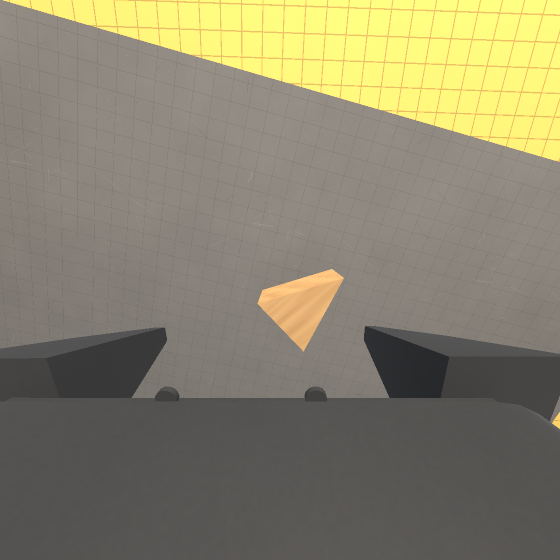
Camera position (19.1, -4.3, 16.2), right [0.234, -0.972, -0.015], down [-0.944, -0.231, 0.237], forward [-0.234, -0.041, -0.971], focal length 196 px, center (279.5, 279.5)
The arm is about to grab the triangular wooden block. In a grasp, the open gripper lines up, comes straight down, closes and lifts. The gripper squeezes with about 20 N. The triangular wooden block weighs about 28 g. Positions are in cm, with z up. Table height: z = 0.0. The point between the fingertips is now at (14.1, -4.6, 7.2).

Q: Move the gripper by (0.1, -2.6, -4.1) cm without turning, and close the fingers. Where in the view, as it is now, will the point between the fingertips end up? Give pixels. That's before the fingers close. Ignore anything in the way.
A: (306, 311)

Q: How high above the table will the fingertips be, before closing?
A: 3.1 cm

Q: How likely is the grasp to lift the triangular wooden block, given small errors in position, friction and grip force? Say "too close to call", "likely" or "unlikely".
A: too close to call
